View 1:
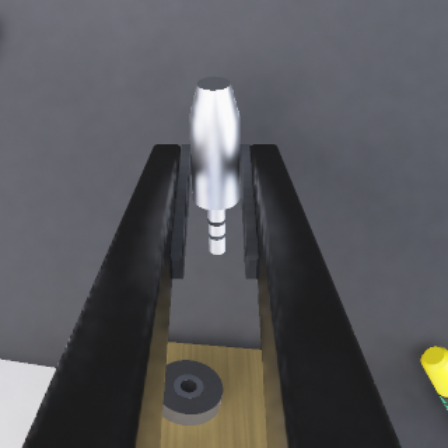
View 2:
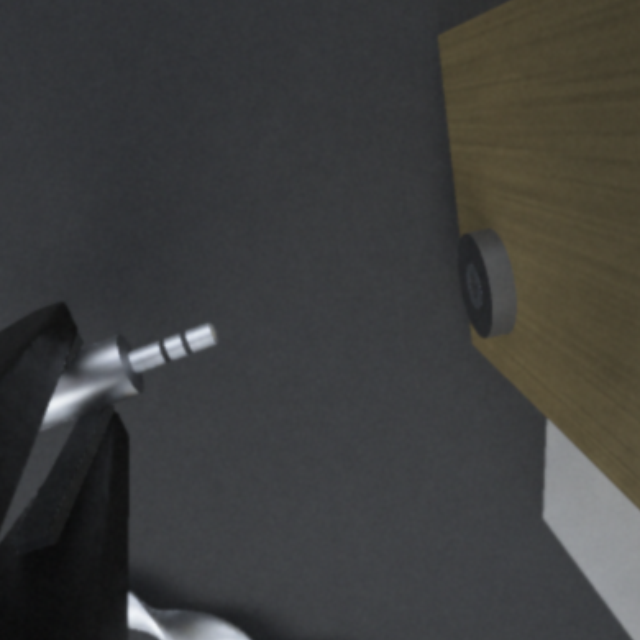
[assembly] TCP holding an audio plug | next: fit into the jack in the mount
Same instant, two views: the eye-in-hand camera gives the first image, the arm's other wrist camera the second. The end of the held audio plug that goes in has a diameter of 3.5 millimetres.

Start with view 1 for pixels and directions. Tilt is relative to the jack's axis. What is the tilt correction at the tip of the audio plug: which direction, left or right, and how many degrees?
Left, 8.1°
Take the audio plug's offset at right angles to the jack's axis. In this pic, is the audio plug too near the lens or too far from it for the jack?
Too near
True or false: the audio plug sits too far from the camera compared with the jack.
False
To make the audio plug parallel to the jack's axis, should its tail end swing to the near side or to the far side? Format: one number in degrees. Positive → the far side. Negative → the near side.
2.9
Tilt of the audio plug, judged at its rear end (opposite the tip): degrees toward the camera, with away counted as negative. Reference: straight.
2.9°
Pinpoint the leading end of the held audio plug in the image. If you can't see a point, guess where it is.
[217, 251]
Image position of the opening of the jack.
[188, 386]
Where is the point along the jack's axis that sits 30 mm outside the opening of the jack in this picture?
[203, 286]
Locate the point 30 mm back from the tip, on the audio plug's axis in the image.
[214, 127]
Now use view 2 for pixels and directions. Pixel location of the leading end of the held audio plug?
[215, 332]
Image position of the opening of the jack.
[474, 286]
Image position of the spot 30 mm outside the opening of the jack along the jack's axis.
[285, 325]
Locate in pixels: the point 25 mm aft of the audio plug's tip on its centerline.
[64, 388]
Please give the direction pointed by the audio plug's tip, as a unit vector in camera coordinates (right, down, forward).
[0.94, -0.35, -0.02]
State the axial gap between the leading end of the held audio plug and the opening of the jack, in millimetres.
40.8 mm
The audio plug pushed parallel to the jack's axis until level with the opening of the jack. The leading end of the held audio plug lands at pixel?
[475, 278]
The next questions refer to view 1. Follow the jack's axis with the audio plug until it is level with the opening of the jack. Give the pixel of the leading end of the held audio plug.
[195, 391]
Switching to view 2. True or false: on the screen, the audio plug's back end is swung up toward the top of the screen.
False
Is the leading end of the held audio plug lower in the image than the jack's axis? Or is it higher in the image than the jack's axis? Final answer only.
Higher
